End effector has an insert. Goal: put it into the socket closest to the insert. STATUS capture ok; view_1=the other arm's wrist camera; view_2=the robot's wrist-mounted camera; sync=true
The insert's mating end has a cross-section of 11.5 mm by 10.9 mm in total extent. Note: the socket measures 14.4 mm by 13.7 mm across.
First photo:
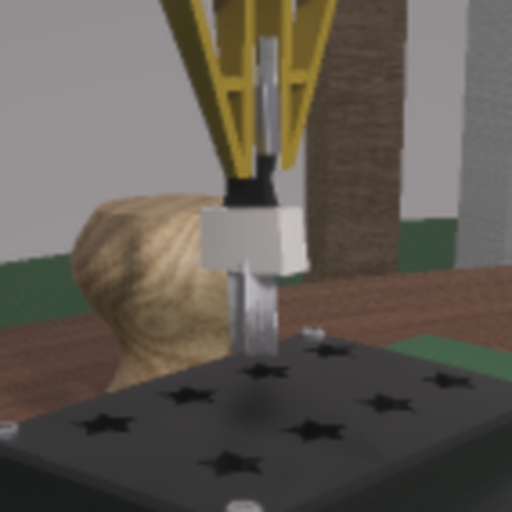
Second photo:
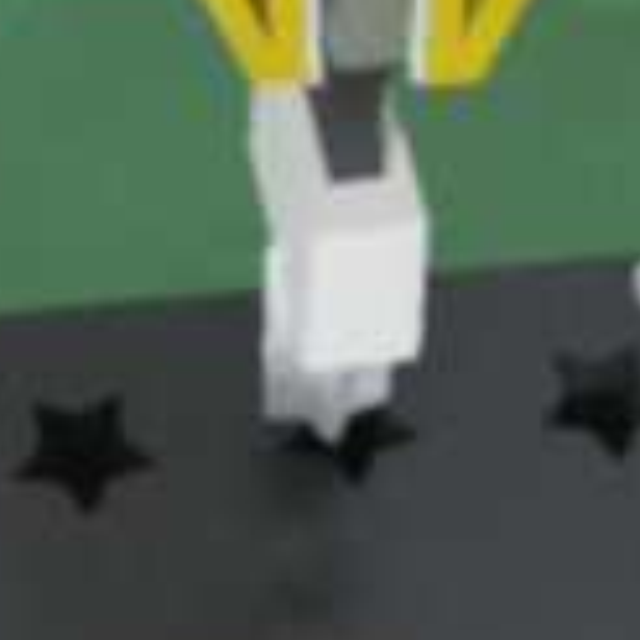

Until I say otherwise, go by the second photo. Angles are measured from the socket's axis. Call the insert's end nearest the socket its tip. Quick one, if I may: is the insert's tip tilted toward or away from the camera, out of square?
Toward

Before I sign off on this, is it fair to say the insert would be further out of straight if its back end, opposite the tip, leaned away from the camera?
Yes

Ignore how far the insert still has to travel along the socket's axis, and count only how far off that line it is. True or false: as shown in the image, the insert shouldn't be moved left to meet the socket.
True

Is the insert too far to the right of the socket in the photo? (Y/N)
N
